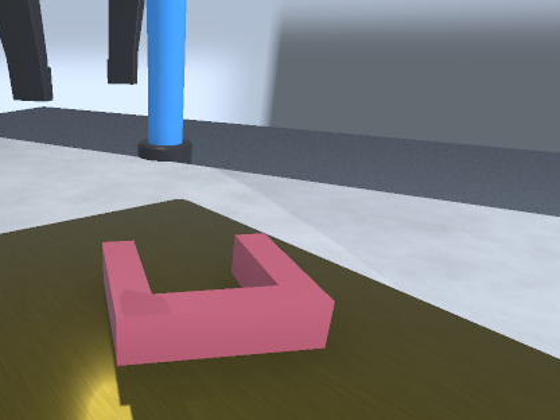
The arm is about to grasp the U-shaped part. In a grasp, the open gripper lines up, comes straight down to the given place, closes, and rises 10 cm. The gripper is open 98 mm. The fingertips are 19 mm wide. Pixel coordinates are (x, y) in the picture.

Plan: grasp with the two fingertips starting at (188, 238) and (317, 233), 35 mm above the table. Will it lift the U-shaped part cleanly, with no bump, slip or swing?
No.
